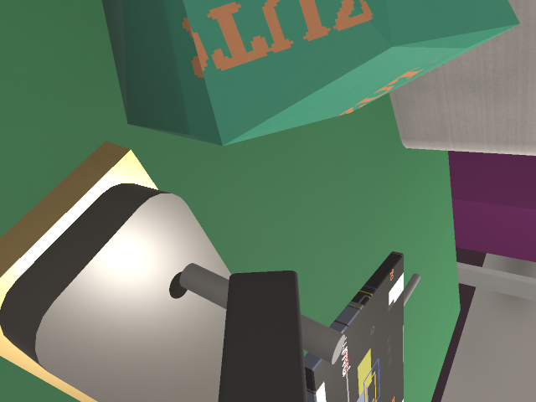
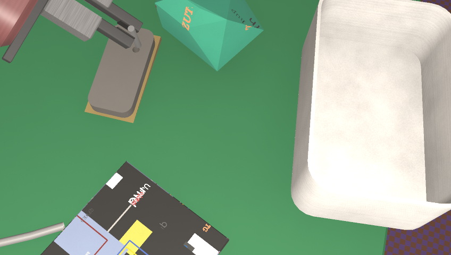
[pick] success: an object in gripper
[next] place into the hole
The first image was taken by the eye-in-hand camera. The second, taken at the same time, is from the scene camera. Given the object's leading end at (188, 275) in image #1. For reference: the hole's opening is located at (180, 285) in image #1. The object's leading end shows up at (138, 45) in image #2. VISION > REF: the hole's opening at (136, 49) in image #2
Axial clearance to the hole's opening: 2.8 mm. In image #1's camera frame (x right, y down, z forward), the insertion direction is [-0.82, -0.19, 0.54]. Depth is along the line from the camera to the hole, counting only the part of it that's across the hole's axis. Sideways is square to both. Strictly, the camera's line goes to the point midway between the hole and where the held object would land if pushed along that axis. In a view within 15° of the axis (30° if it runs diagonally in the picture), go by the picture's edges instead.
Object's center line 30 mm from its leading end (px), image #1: (331, 346)
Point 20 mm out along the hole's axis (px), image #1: (262, 320)
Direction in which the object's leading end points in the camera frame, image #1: [-0.84, -0.29, 0.46]
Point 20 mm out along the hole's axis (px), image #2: (132, 36)
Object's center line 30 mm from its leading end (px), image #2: (131, 29)
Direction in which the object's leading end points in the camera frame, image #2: [0.00, 0.23, 0.97]
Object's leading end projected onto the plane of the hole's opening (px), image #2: (138, 46)
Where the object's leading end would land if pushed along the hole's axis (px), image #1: (178, 271)
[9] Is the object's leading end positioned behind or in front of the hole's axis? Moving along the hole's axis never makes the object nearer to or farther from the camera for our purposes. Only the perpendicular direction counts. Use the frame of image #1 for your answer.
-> In front
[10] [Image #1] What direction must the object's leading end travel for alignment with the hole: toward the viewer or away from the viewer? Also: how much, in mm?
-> Away, 2.1 mm
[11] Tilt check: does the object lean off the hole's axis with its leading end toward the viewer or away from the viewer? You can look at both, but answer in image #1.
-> Toward
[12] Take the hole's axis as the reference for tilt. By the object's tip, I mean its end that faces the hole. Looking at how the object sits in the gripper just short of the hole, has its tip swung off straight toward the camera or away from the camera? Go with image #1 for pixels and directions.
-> Its tip has swung 6° toward the camera.
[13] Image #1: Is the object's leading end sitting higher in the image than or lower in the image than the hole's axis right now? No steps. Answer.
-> Higher
